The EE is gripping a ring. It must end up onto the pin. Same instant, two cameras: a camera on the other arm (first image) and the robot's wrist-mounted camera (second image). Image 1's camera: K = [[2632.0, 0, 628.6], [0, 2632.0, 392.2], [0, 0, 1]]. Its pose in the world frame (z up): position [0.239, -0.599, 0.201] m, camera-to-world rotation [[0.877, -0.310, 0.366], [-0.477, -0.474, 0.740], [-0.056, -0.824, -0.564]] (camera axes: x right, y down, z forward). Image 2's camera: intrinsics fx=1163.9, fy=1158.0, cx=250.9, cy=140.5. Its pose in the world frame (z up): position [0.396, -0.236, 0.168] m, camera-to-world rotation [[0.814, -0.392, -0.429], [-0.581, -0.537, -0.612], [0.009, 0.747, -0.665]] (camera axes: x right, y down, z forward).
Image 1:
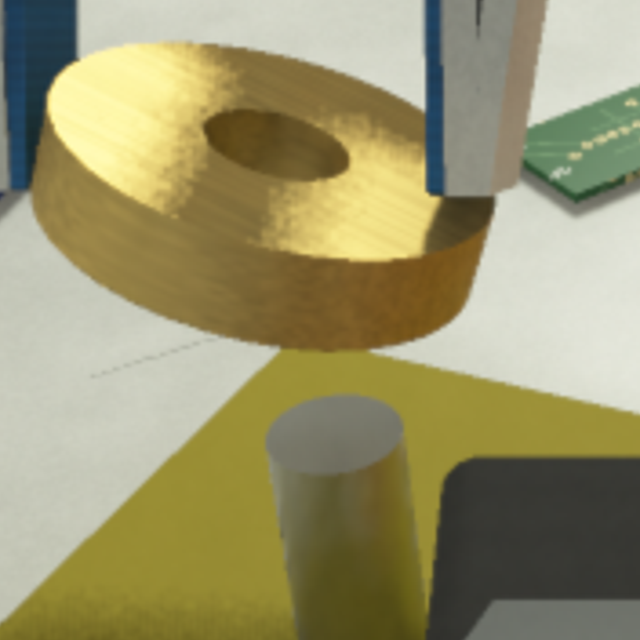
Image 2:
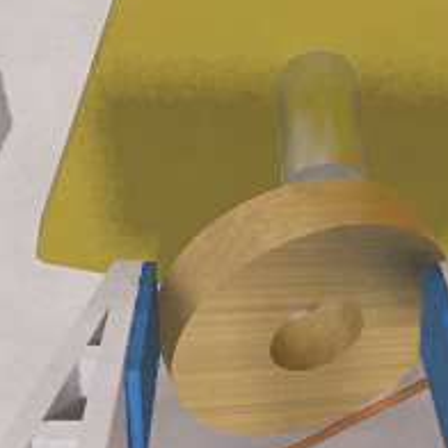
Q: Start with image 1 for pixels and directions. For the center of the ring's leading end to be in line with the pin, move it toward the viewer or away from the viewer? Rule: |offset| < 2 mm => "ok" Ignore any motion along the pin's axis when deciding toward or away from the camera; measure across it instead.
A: Toward
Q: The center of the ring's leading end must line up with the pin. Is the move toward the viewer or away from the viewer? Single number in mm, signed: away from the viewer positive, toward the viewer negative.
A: -5
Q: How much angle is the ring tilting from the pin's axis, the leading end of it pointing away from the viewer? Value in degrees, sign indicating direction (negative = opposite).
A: -1.7
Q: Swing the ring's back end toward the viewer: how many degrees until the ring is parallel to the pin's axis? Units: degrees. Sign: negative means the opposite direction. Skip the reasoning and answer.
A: +1.7
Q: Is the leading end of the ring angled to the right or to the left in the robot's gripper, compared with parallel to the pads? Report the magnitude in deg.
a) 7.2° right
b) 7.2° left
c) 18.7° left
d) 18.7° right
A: c
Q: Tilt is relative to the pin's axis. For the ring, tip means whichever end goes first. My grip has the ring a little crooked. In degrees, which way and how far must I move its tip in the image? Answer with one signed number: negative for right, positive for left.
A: -20.2°
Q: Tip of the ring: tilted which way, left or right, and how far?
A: 20.2° to the left
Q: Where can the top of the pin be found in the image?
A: (334, 433)
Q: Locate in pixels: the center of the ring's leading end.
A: (254, 235)
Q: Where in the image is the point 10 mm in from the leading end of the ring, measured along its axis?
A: (275, 151)
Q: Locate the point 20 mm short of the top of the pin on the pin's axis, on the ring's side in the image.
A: (311, 277)
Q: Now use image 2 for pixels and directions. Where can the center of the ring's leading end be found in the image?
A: (292, 288)
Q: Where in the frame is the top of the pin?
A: (324, 191)
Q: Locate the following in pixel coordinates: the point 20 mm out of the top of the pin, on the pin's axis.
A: (330, 284)
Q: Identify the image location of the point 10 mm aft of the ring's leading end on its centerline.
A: (315, 333)
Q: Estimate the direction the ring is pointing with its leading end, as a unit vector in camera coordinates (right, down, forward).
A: [-0.33, -0.61, 0.72]
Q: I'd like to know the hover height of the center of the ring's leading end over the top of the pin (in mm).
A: 23 mm
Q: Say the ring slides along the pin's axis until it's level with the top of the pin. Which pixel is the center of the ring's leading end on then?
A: (288, 179)
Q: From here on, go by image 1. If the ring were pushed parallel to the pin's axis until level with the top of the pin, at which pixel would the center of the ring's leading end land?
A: (283, 414)
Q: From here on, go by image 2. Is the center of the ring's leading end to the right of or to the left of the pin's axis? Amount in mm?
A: Left, 6 mm
